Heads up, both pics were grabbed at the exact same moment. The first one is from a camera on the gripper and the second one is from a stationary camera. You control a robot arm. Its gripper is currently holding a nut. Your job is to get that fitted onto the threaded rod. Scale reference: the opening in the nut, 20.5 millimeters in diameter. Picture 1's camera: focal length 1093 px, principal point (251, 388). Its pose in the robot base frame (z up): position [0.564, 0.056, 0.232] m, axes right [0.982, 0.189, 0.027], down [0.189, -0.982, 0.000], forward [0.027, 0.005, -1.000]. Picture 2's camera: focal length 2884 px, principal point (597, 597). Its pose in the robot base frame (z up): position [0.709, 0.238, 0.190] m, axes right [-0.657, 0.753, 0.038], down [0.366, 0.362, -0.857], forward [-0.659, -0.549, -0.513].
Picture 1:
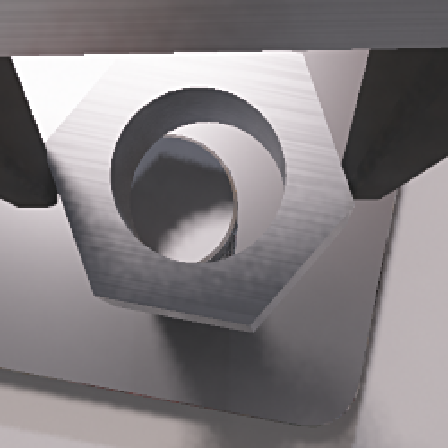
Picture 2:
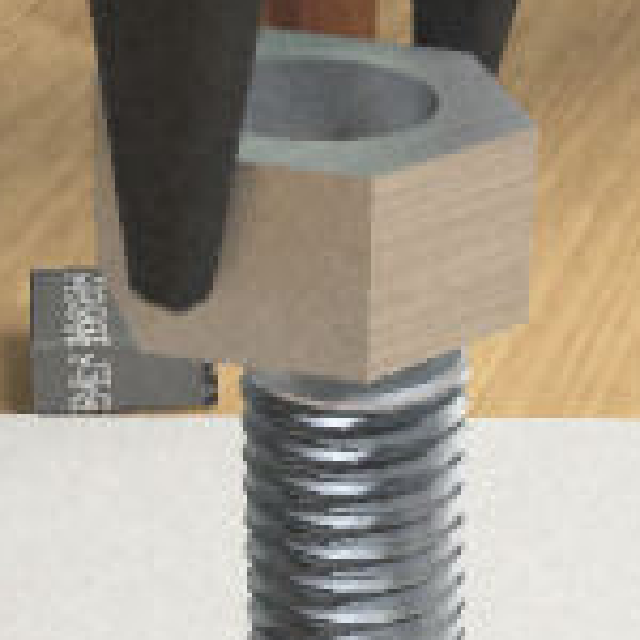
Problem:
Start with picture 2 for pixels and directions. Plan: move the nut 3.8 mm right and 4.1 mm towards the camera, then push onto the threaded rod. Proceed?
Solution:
No. That move goes the wrong way. Tilt the nut's upper end 2° towards the camera, pivoting on its lower end. Shift the nut 3.8 mm right and 4.1 mm away from the camera. Then guide it straight on.
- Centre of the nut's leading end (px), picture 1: (207, 200)
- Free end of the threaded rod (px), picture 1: (167, 202)
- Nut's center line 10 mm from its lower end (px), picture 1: (202, 186)
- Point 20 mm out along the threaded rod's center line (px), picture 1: (159, 174)
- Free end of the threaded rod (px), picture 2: (355, 346)
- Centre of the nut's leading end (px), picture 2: (309, 294)
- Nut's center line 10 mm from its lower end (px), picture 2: (311, 180)
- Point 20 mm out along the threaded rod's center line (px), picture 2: (353, 126)
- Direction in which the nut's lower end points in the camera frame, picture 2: [-0.06, 0.88, 0.47]
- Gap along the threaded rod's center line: 6.8 mm
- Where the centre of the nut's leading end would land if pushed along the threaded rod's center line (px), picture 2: (310, 368)
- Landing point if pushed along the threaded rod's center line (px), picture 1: (207, 208)
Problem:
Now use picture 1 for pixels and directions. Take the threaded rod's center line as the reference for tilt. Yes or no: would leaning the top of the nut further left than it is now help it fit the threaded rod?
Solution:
no
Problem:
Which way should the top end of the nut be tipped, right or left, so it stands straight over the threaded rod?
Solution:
It should be tipped right.
